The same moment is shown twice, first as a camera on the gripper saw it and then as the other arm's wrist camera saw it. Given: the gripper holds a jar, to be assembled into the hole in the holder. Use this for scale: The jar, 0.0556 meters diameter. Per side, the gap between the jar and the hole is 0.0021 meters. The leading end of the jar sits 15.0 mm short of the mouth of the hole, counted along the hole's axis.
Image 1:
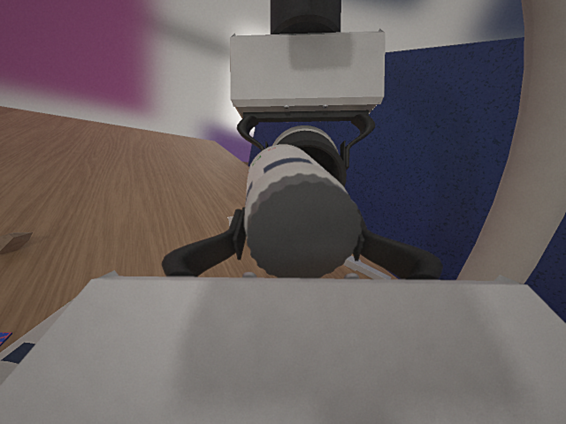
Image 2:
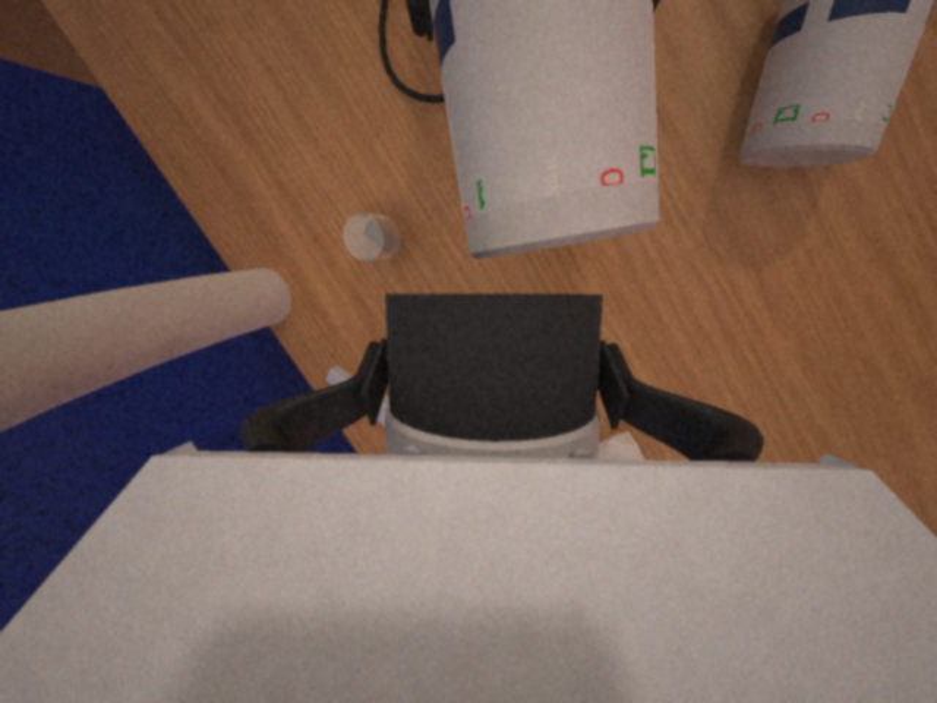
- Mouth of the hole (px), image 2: (491, 294)
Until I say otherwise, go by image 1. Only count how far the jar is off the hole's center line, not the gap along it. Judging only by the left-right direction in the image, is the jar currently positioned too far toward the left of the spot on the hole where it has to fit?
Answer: Yes
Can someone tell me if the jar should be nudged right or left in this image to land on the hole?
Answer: It should be nudged right.
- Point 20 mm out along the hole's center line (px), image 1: (306, 190)
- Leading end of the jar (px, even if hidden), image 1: (281, 179)
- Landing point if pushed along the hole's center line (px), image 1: (282, 172)
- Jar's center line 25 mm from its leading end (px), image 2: (550, 157)
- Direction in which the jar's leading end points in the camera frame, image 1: [-0.13, -0.43, 0.89]
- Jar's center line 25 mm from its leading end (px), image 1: (286, 189)
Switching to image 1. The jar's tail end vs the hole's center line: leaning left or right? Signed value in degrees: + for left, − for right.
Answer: -9
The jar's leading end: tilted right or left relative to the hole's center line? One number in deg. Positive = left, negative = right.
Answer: 9
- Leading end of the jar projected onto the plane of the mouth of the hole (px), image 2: (556, 294)
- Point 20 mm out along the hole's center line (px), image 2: (492, 233)
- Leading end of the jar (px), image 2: (558, 245)
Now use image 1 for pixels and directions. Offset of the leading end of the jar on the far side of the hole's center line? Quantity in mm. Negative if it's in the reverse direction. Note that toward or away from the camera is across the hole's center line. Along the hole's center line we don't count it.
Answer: -9
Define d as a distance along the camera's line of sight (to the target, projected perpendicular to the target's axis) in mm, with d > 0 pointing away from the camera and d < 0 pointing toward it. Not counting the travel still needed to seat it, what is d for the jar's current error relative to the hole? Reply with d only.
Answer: -9
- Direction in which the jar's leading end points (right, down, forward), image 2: [0.16, 0.96, 0.25]
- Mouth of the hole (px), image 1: (305, 181)
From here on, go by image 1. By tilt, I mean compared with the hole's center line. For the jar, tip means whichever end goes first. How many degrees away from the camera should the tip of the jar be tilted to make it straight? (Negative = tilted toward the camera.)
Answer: -5°
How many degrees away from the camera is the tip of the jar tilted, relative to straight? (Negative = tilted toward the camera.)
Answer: 5°
